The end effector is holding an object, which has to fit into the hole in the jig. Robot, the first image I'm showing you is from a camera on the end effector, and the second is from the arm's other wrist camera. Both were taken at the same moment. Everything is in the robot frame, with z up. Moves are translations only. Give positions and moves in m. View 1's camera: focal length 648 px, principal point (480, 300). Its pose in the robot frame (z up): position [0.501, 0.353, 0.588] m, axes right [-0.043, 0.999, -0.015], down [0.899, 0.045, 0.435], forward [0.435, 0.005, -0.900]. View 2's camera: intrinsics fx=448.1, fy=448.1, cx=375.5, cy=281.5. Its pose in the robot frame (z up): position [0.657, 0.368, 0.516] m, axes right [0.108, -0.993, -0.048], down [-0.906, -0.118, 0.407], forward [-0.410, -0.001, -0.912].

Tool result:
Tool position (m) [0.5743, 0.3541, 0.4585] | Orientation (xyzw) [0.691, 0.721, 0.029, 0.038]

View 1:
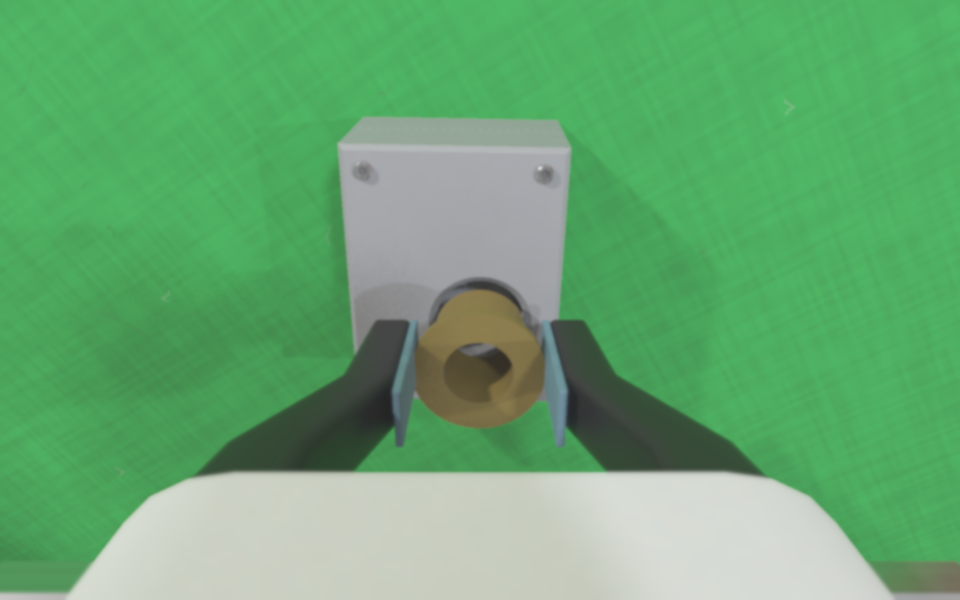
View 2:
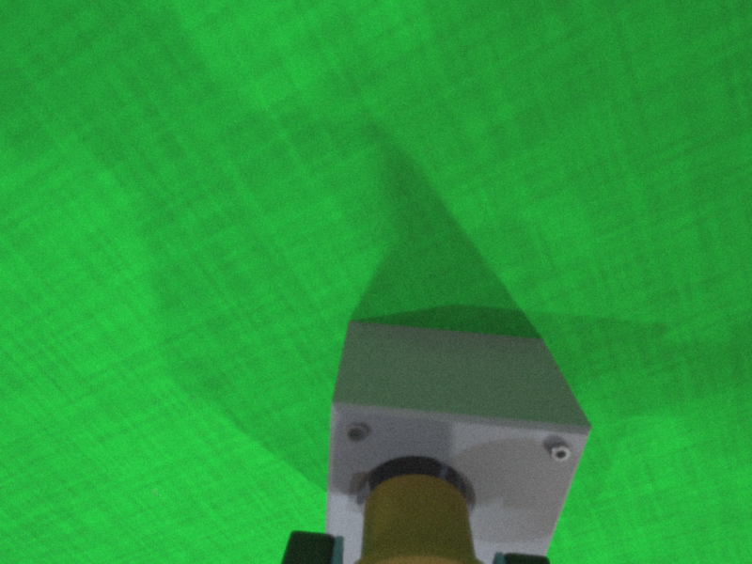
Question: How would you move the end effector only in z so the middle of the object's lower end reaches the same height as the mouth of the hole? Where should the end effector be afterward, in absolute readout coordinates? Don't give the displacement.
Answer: [0.5743, 0.3541, 0.4554]

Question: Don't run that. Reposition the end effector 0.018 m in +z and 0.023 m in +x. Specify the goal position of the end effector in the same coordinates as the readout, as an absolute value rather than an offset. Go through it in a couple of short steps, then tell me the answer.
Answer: Now at [0.5743, 0.3541, 0.4585]
Move by [0.0230, 0.0000, 0.0180]
x: 0.5743 + 0.0230 = 0.5973
y: 0.3541 + 0.0000 = 0.3541
z: 0.4585 + 0.0180 = 0.4765
Answer: [0.5973, 0.3541, 0.4765]
